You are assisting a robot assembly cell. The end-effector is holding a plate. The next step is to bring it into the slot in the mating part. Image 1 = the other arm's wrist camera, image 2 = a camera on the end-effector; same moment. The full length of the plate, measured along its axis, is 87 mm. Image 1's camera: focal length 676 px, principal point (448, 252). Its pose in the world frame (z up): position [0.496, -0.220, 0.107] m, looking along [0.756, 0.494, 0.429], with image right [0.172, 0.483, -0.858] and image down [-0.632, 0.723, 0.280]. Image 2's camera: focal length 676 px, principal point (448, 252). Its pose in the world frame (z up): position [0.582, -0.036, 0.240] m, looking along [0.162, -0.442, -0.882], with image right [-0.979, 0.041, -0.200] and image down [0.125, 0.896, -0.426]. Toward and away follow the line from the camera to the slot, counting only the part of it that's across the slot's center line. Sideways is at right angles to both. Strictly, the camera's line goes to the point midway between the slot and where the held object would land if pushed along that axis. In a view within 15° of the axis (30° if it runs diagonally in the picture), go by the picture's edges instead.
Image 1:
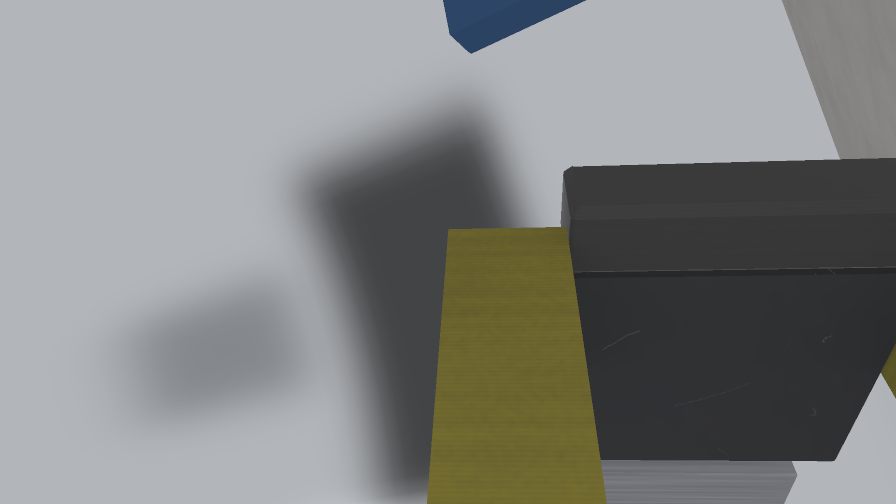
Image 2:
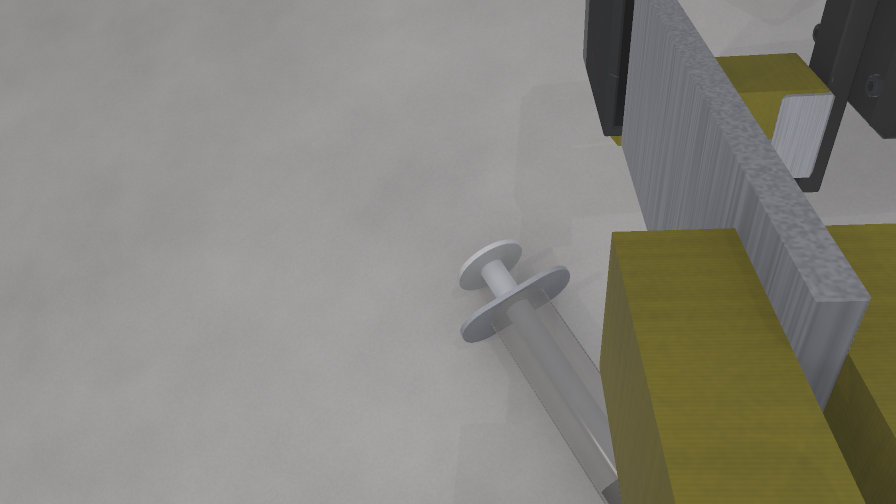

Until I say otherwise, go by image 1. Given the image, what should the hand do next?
It's lined up and straight, so guide it straight in.

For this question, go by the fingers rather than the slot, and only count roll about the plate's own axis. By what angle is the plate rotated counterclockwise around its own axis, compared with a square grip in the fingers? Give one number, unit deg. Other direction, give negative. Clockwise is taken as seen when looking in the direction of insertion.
0.0
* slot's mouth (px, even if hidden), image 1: (685, 433)
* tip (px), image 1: (679, 461)
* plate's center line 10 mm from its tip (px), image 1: (670, 495)
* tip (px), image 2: (639, 66)
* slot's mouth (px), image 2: (634, 50)
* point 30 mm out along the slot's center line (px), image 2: (663, 119)
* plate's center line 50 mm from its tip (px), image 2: (700, 211)
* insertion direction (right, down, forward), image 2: [0.05, -0.62, 0.78]
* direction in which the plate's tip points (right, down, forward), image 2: [0.05, -0.62, 0.78]
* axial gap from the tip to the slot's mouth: 7 mm
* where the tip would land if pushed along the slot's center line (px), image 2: (633, 51)
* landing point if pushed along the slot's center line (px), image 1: (687, 432)
